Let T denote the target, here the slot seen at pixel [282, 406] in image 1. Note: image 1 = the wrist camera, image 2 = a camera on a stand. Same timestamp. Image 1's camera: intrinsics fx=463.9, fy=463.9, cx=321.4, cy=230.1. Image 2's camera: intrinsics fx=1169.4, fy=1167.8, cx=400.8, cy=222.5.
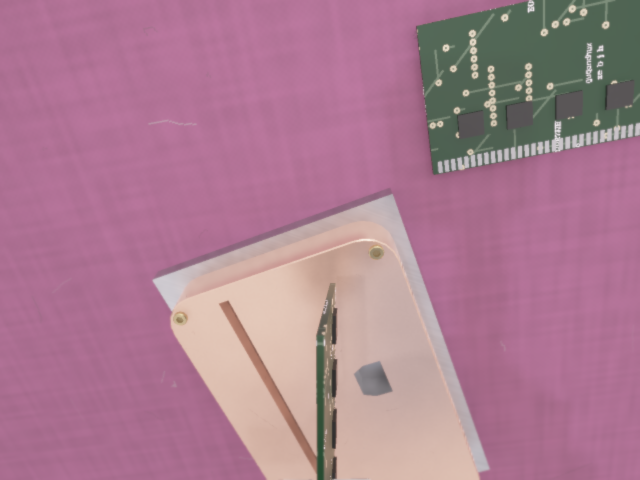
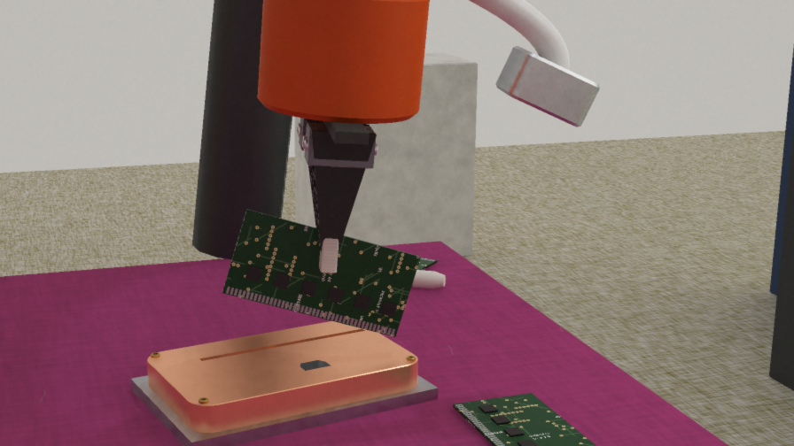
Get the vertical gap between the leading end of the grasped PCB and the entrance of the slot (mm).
21.2
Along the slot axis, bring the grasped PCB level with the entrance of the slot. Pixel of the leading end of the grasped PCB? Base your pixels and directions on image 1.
(332, 381)
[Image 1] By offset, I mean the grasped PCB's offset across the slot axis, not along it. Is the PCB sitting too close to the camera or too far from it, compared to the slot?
Too close
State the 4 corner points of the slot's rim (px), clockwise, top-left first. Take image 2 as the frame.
(200, 358), (361, 328), (364, 330), (202, 360)
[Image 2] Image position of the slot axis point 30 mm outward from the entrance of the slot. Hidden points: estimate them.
(284, 288)
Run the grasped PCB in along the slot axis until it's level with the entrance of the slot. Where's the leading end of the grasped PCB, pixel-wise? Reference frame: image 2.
(310, 355)
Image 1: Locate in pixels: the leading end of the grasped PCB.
(332, 431)
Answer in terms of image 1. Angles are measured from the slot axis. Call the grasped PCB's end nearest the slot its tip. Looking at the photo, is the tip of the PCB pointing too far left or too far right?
It's pointing too far right.
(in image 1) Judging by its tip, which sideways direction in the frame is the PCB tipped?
Right
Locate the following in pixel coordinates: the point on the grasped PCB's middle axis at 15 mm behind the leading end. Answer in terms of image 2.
(318, 287)
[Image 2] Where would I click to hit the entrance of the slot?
(285, 344)
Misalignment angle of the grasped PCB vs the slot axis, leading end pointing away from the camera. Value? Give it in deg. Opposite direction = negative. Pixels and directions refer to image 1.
17
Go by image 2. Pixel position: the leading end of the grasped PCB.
(310, 315)
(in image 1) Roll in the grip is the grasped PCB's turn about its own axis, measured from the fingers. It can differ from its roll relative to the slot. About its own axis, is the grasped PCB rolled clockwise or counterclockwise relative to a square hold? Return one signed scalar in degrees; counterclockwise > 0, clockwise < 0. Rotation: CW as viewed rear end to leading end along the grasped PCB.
-1
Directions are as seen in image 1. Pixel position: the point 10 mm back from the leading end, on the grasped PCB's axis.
(330, 452)
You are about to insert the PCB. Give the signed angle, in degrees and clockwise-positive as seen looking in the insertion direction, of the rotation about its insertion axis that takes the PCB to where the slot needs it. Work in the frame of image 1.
-21°
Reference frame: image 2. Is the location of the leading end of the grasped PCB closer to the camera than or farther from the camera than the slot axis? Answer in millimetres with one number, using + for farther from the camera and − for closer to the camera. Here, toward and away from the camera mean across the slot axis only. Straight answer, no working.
-16.3
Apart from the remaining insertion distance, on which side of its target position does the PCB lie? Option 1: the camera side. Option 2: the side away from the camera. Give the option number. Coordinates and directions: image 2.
1
